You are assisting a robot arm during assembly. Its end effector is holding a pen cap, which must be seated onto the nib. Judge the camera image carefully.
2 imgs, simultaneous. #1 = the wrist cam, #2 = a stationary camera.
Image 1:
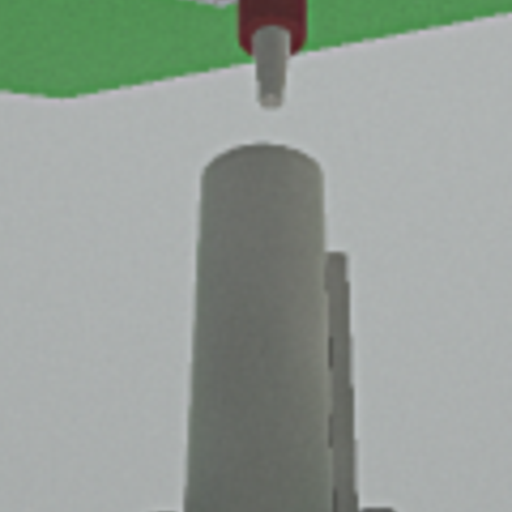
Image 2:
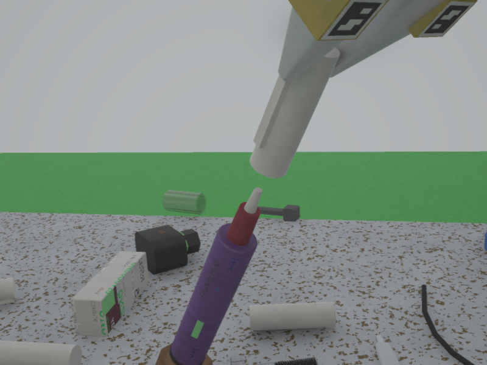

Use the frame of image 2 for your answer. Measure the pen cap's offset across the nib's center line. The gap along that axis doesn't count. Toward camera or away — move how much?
1.4 mm toward the camera.
